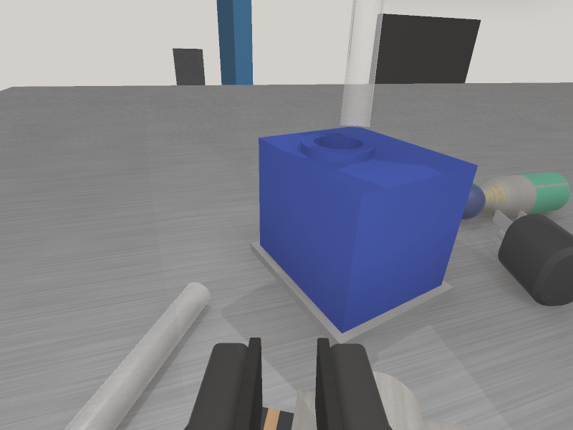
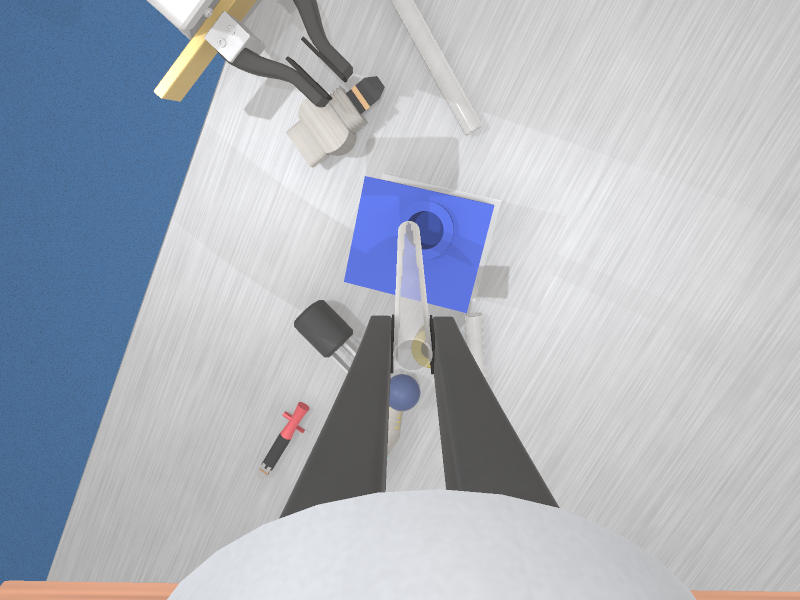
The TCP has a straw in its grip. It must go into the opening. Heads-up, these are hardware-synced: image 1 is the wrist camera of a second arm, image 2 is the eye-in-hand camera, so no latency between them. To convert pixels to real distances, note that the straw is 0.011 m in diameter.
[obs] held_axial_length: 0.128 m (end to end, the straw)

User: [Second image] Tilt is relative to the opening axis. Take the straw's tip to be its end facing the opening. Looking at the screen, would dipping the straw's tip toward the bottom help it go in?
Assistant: Yes

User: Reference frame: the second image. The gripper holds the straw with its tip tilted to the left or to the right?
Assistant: The tip is tilted to the left.

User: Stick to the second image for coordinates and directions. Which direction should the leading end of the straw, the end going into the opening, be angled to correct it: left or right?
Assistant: right

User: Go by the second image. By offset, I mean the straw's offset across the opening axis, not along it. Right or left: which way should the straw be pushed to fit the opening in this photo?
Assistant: It should be pushed to the right.
